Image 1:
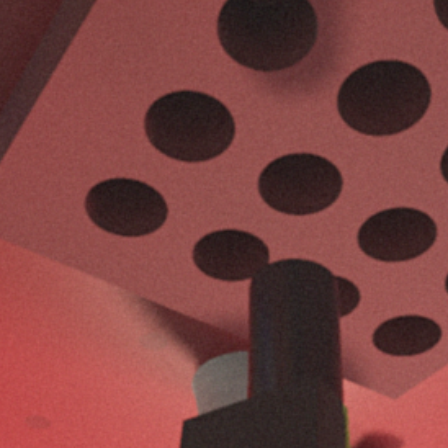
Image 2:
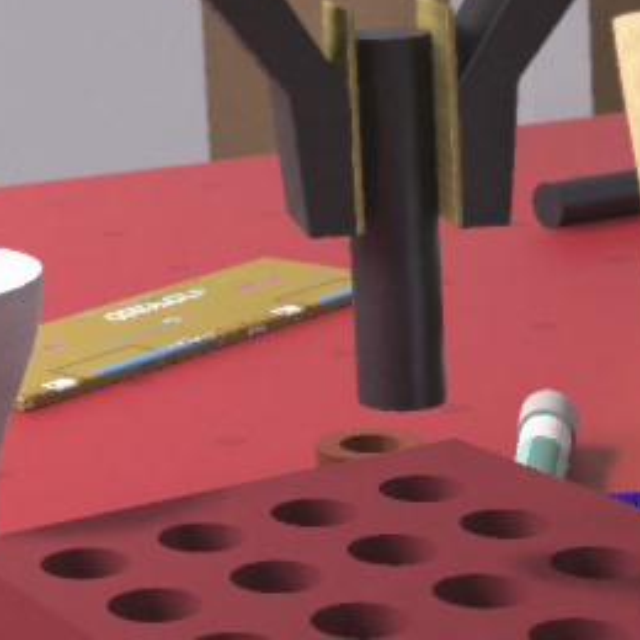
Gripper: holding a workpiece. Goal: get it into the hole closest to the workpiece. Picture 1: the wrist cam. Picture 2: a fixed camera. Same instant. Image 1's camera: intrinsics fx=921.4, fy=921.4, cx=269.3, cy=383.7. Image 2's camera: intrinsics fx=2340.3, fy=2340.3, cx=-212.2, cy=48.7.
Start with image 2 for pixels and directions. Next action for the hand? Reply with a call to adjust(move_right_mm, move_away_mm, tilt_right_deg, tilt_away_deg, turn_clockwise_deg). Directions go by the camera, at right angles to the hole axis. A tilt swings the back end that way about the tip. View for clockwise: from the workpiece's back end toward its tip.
adjust(-2.2, -0.8, 0, 0, 0)
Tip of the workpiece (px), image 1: [293, 288]
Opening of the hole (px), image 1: [300, 185]
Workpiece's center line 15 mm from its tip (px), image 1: [295, 370]
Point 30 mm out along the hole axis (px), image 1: [303, 329]
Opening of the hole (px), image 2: [393, 549]
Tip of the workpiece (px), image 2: [401, 399]
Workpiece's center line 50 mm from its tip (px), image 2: [387, 76]
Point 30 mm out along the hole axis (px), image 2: [385, 360]
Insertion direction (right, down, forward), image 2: [0.08, 0.99, 0.12]
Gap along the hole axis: 23.7 mm
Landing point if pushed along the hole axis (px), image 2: [408, 547]
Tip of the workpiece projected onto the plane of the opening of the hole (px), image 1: [291, 177]
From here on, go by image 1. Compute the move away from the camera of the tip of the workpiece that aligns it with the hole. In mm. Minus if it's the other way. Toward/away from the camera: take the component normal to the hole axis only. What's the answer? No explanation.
1.9
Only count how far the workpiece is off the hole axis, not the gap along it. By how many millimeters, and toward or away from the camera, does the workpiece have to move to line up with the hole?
1.9 mm away from the camera.
